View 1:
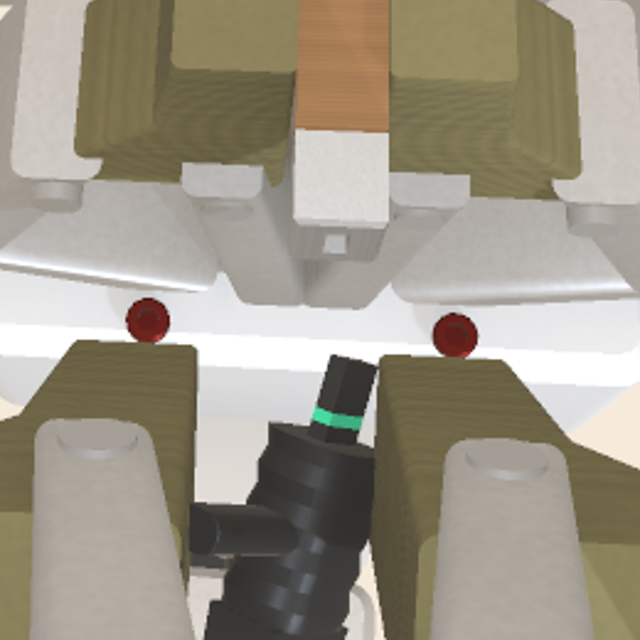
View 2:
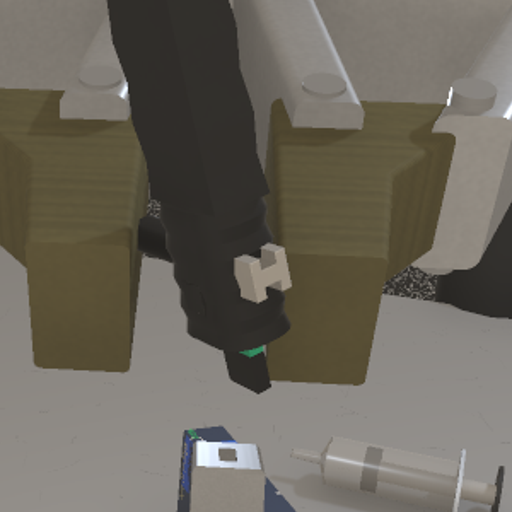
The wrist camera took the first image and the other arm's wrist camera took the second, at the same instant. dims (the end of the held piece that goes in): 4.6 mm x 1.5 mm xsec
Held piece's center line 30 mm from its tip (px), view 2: [180, 71]
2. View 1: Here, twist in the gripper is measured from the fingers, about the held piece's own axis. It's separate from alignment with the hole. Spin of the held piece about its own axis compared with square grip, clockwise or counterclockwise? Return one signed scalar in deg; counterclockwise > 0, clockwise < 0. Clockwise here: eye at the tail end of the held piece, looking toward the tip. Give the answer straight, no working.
+35
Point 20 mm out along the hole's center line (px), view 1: [333, 527]
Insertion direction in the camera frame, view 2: [-0.04, 0.99, 0.13]
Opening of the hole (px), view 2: [227, 454]
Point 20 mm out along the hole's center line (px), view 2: [238, 250]
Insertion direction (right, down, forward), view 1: [0.06, -0.91, 0.41]
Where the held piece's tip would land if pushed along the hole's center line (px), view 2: [246, 464]
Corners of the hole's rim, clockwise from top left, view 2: [218, 447], [235, 448], [237, 461], [219, 460]
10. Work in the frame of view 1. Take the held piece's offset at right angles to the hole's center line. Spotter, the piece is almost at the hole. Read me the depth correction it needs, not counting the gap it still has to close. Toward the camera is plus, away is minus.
+3 mm
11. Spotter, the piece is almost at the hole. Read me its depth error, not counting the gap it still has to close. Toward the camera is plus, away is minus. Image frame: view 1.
-3 mm
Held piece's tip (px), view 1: [355, 359]
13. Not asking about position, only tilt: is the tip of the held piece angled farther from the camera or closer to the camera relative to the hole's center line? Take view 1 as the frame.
Closer
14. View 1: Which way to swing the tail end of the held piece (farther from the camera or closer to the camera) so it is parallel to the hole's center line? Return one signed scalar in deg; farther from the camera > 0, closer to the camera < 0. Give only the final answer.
-16
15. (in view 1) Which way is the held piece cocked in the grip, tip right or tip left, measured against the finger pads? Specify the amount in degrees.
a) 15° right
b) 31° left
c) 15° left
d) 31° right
a
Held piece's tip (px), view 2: [250, 384]
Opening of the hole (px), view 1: [336, 244]
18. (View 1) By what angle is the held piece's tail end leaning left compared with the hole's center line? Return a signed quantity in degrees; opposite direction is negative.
+16
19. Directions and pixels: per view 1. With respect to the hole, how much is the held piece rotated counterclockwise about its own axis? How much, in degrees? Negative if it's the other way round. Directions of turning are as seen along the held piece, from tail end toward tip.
+32
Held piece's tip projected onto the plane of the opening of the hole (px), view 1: [355, 256]
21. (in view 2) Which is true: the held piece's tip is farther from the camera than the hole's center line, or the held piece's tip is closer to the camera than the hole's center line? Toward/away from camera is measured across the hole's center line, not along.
Closer
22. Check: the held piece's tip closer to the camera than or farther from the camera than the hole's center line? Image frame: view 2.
Closer
